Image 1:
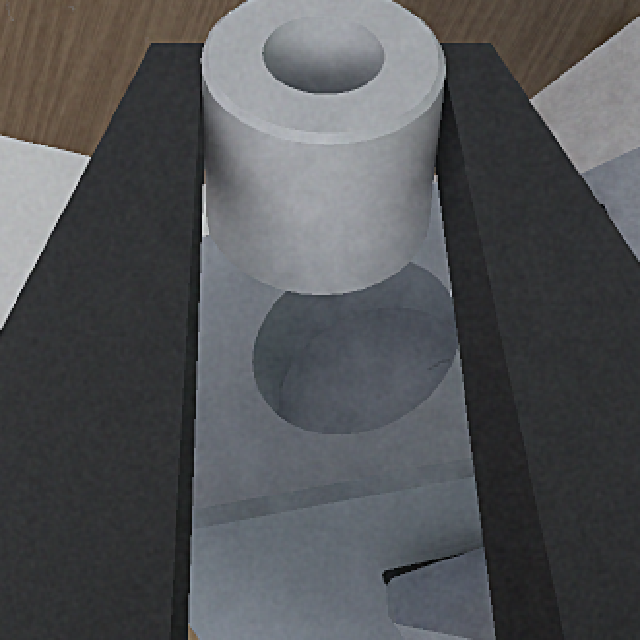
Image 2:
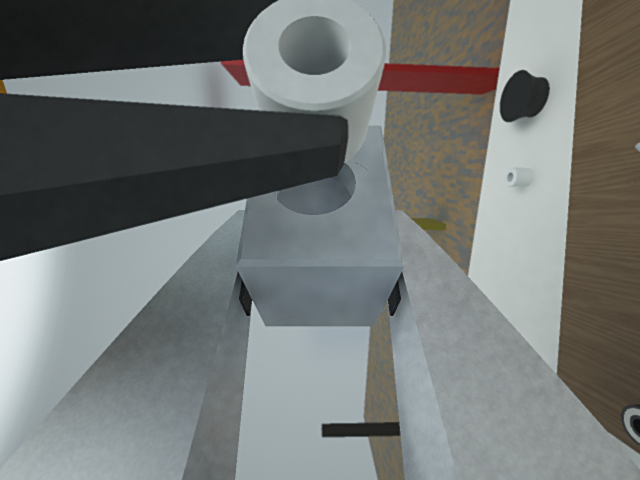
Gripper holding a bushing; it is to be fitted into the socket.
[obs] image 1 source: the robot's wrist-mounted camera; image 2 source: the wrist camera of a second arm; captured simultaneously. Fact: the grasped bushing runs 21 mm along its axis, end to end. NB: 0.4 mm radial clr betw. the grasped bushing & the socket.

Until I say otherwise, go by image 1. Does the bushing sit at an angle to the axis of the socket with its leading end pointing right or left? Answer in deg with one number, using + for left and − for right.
18
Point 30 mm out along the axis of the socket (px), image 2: [311, 81]
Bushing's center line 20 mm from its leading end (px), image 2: [314, 51]
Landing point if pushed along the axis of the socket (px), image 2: [316, 186]
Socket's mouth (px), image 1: [354, 340]

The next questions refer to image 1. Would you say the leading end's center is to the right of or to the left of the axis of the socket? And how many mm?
Right, 2.1 mm

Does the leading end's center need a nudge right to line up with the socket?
No
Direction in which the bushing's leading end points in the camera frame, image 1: [0.00, 0.80, 0.60]
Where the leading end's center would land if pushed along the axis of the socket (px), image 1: [369, 330]
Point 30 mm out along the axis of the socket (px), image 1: [274, 161]
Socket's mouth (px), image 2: [313, 181]

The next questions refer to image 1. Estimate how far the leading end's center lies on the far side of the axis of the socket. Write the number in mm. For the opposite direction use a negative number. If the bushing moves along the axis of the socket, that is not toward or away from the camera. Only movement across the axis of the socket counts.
0.4
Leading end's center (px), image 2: [315, 123]
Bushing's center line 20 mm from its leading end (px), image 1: [322, 63]
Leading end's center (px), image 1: [317, 207]
